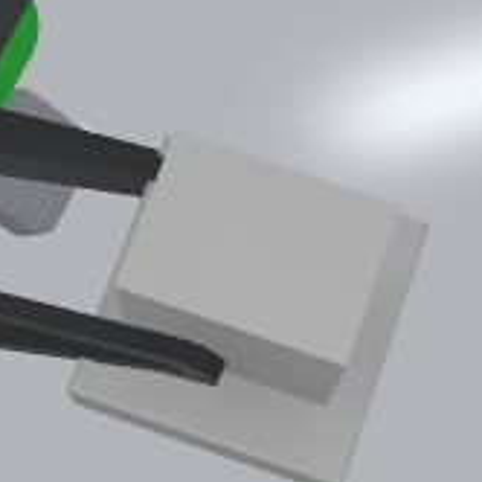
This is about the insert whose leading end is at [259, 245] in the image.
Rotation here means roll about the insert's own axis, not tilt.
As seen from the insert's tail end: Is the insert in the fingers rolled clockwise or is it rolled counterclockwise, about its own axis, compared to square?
clockwise

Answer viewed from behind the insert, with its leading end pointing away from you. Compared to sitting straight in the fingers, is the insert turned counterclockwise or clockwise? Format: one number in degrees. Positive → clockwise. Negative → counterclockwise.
+5

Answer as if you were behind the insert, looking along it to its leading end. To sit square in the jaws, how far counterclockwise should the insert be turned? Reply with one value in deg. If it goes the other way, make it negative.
+5
